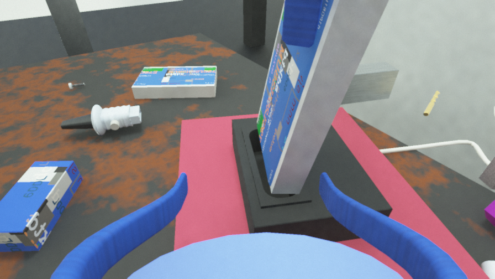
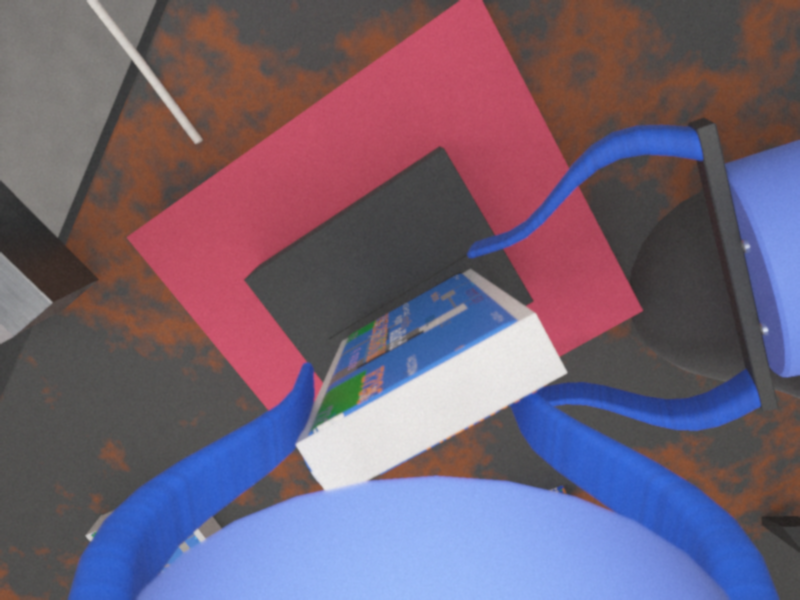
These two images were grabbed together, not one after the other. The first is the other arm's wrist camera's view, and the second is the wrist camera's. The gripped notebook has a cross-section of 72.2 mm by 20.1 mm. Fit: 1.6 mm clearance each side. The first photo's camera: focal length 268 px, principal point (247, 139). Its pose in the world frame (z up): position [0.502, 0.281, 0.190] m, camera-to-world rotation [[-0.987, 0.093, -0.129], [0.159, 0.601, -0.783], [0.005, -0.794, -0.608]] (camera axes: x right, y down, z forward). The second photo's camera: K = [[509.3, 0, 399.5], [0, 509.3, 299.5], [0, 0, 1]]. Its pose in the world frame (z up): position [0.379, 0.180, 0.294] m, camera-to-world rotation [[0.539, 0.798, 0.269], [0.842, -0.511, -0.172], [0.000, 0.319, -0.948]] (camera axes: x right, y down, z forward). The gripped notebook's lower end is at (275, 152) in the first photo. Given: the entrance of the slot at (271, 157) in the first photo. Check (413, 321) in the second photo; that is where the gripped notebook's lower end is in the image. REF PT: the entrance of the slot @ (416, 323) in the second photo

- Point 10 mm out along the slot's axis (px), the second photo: (417, 330)
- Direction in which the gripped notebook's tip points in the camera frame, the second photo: [-0.01, -0.16, 0.99]
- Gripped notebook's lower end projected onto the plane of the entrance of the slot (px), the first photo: (274, 157)
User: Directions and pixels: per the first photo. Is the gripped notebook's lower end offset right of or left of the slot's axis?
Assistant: Right
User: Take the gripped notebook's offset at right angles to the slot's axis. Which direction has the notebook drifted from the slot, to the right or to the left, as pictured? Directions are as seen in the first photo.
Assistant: It has drifted to the right.
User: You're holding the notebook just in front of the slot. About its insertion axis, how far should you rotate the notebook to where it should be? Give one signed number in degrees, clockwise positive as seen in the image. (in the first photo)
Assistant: -3°
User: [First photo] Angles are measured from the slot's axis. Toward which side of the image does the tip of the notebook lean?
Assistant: Left
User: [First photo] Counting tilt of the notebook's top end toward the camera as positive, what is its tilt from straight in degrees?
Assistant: 3°
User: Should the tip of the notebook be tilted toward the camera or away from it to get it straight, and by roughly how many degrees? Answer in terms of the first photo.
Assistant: Toward the camera, 3°
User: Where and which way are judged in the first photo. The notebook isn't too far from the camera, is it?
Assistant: Yes, it is.
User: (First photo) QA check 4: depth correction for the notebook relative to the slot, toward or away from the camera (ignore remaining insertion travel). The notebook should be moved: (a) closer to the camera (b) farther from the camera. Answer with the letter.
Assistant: a
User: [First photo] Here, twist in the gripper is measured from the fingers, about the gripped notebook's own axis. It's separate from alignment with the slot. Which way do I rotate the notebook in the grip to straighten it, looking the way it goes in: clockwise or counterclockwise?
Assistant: clockwise
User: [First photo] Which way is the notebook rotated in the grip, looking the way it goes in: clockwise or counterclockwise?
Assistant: counterclockwise
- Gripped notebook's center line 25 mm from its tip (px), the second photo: (415, 333)
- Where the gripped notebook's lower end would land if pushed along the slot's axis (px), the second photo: (413, 318)
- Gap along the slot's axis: 4.6 mm
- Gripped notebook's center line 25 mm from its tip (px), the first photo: (283, 126)
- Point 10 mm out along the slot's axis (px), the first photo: (271, 147)
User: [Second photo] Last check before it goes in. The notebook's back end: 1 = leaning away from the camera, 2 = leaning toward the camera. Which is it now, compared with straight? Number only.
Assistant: 2
